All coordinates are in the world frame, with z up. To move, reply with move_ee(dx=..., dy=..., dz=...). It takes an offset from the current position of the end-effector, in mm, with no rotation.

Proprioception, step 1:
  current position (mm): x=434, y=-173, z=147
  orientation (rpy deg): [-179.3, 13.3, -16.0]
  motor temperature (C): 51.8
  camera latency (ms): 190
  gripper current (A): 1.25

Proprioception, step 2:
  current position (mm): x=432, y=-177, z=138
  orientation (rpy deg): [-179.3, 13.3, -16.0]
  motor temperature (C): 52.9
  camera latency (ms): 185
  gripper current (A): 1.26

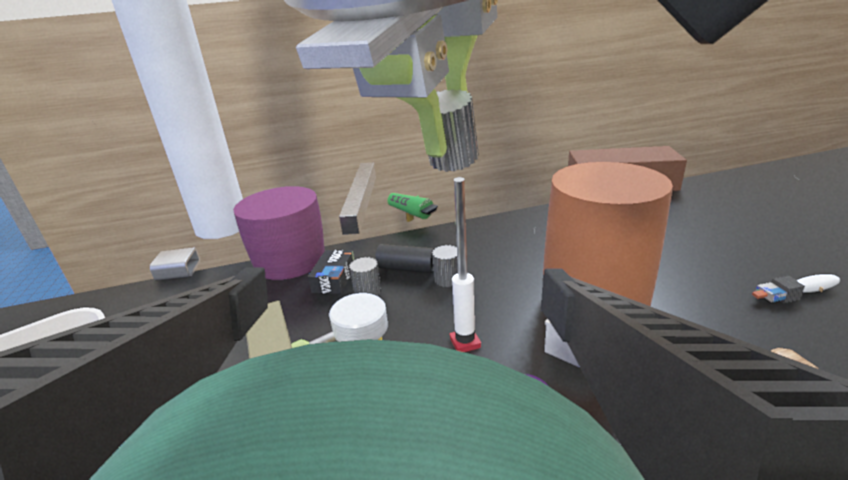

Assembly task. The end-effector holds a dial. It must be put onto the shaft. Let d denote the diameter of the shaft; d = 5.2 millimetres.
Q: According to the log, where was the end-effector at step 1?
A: x=434, y=-173, z=147
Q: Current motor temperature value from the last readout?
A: 52.9 C
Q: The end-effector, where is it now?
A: x=432, y=-177, z=138
